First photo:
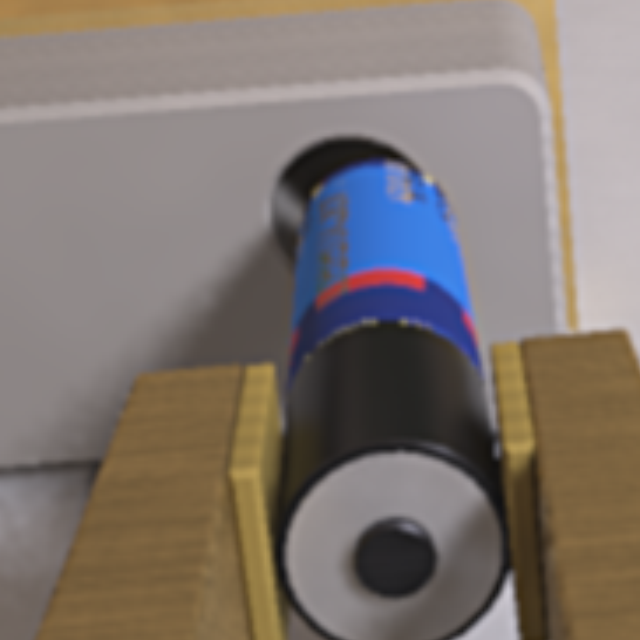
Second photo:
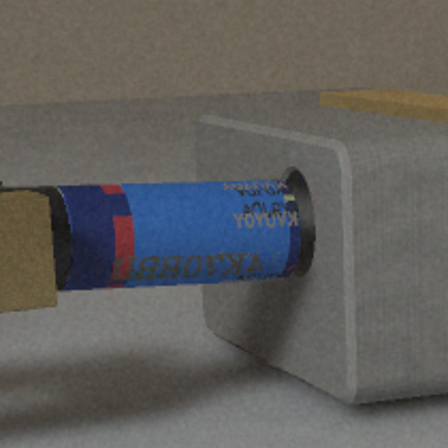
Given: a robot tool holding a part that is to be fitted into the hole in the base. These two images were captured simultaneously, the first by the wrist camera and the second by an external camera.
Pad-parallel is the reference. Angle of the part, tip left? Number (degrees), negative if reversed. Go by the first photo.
1.9
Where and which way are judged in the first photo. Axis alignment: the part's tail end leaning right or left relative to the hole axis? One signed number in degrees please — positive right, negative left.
3.2
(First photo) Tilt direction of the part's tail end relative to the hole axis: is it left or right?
right
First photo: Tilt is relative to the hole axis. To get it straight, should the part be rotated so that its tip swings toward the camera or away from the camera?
Toward the camera
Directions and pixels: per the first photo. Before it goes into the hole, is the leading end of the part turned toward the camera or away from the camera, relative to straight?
away
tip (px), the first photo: (377, 234)
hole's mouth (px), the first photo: (349, 215)
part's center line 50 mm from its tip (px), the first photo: (389, 452)
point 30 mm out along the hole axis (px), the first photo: (330, 340)
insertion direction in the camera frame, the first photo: [0.01, -0.24, 0.97]
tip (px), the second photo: (281, 230)
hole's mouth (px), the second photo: (295, 222)
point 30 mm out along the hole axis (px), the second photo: (140, 235)
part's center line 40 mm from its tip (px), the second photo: (73, 238)
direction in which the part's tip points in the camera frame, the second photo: [0.90, -0.09, 0.42]
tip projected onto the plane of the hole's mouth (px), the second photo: (302, 228)
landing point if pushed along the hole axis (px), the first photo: (379, 219)
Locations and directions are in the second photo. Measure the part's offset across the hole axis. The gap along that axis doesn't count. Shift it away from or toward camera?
Away
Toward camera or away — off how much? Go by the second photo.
3 mm toward the camera.
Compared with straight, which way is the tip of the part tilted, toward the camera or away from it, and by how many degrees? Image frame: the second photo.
Away from the camera, 4.3°
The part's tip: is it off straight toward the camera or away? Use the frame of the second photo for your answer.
Away, by 4.3°.
